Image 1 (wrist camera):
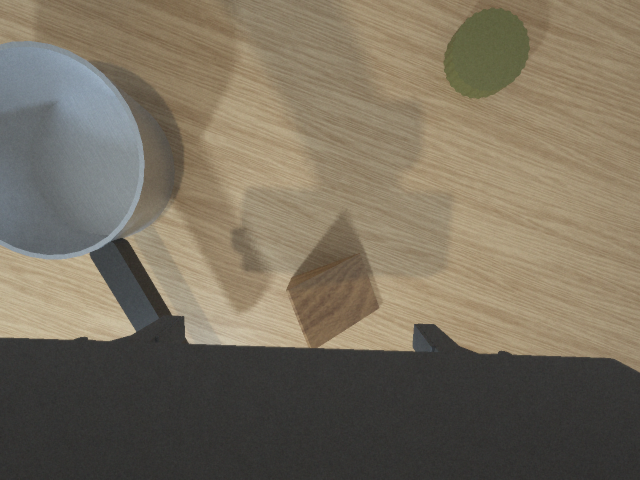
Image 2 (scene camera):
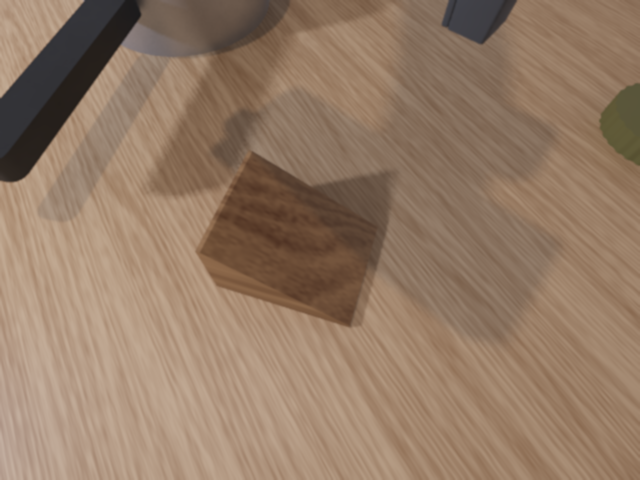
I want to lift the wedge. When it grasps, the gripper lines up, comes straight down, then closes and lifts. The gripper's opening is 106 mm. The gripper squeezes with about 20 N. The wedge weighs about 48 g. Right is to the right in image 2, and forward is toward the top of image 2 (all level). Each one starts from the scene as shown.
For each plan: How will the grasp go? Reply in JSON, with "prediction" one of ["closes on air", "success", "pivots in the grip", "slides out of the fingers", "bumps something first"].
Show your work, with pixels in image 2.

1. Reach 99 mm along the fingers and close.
Open fingertips: [218, 121] and [381, 233]
Their height above the table: 26 mm
Way in: clear.
The fingers overlap it by 6 mm from their tips.
They meet a corner or a slope.
That's too steep for friction to hold.
Answer: {"prediction": "slides out of the fingers"}

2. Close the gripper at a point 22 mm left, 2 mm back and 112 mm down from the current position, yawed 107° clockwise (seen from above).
Open fingertips: [155, 240] and [334, 148]
Their height above the table: 13 mm
Way in: clear.
The fingers overlap it by 25 mm from their tips.
They meet a corner or a slope.
That's too steep for friction to hold.
Answer: {"prediction": "slides out of the fingers"}
